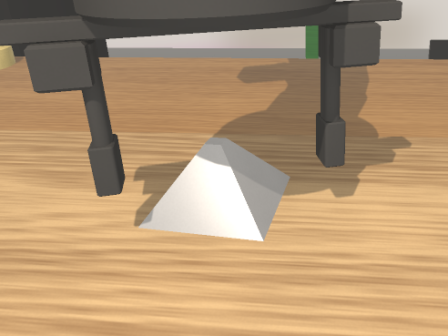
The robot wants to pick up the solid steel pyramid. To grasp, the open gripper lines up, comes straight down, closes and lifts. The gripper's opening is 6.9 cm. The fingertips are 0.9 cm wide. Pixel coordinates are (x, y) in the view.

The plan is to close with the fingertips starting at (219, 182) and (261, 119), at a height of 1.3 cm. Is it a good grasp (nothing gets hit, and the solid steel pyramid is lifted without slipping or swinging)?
No
